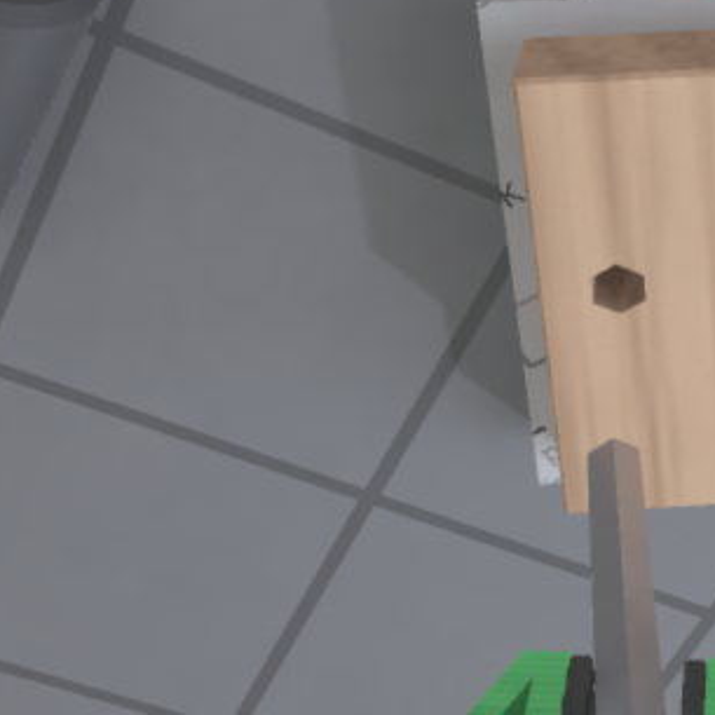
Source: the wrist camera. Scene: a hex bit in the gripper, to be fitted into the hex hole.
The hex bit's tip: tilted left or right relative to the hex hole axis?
Left
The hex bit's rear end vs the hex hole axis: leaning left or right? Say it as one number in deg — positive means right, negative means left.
6.3
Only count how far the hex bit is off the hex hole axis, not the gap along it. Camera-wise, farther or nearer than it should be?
Farther
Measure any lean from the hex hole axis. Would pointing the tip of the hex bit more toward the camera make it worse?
No
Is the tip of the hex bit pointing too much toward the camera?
No
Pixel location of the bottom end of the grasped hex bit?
(613, 461)
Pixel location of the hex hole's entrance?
(618, 289)
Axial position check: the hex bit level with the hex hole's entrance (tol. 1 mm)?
No
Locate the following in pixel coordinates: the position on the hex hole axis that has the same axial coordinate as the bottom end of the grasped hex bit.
(609, 368)
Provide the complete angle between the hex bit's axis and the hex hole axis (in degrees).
11.1°
